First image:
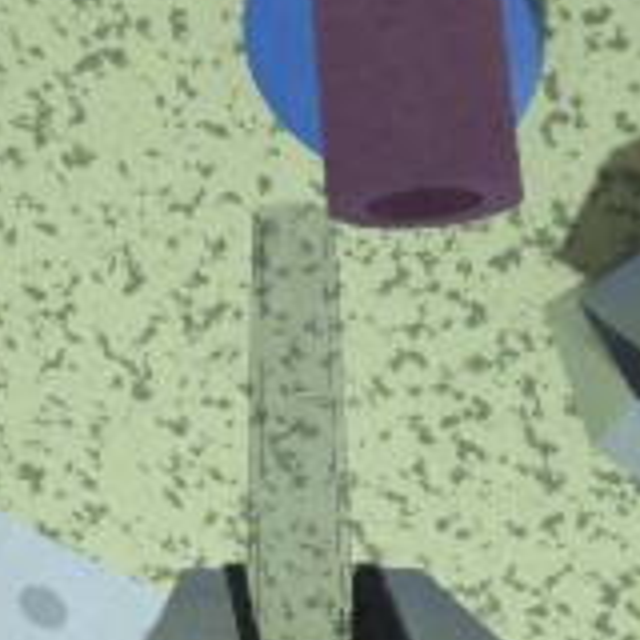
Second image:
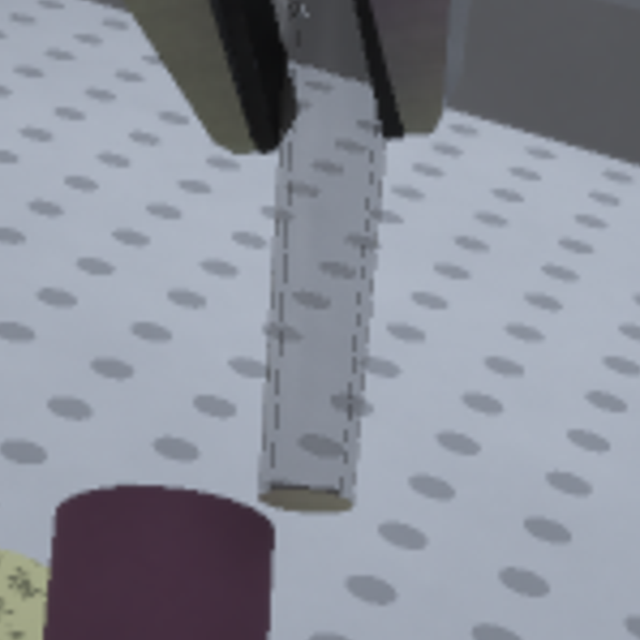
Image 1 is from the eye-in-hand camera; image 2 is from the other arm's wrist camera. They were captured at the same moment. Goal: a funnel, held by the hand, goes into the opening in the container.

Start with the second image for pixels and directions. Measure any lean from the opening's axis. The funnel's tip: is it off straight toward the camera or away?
Away, by 6°.
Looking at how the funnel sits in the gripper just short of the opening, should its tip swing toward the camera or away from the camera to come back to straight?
Its tip should swing 6° toward the camera.
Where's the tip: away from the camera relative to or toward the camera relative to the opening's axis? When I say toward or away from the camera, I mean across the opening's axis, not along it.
toward
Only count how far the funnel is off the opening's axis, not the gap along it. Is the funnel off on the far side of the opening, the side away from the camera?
No
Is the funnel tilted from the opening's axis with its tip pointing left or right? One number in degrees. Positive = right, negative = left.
-1
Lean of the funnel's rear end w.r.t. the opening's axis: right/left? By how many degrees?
right, 1 degree
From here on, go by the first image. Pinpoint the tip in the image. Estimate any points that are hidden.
(293, 216)
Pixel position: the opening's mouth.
(424, 204)
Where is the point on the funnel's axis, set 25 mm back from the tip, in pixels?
(299, 555)
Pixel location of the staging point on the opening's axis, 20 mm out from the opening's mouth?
(449, 470)
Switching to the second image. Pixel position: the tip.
(305, 501)
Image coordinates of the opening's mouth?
(163, 524)
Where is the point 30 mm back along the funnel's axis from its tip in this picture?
(336, 94)
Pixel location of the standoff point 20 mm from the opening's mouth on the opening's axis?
(183, 267)
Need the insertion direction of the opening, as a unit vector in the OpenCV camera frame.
[-0.13, 0.91, -0.39]
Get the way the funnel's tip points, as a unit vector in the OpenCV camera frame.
[-0.13, 0.95, -0.29]
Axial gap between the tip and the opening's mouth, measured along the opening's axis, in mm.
1 mm
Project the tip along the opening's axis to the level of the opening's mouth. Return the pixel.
(305, 513)
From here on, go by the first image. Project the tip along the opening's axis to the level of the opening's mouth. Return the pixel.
(292, 205)
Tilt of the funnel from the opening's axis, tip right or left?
right
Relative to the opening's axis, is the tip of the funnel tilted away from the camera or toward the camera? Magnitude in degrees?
away, 6 degrees
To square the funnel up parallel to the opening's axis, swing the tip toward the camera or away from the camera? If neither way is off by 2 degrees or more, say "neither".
toward
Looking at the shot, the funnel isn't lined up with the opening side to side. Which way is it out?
Left
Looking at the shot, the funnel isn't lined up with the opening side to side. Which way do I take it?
Right
